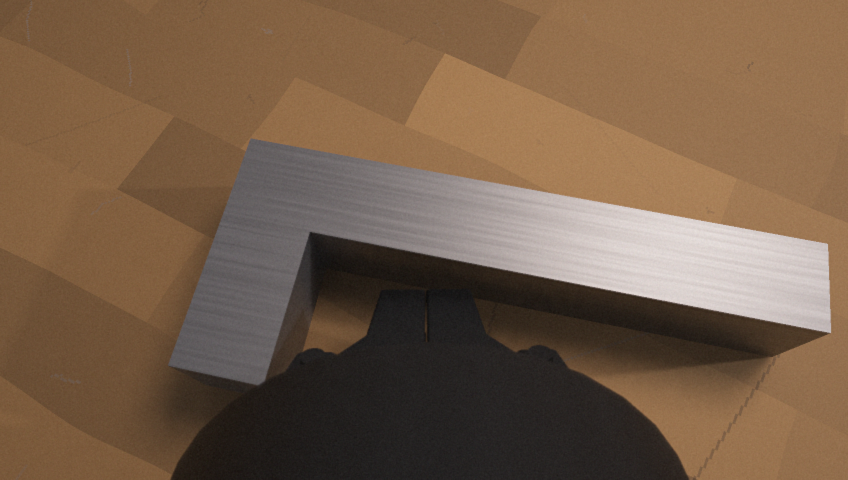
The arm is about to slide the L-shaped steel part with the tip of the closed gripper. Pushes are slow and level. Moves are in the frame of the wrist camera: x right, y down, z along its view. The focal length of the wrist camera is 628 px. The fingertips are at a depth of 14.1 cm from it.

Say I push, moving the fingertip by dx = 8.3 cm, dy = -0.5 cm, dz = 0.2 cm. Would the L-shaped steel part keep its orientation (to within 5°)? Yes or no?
No

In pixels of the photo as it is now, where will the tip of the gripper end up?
(790, 307)

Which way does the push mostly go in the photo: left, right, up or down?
right
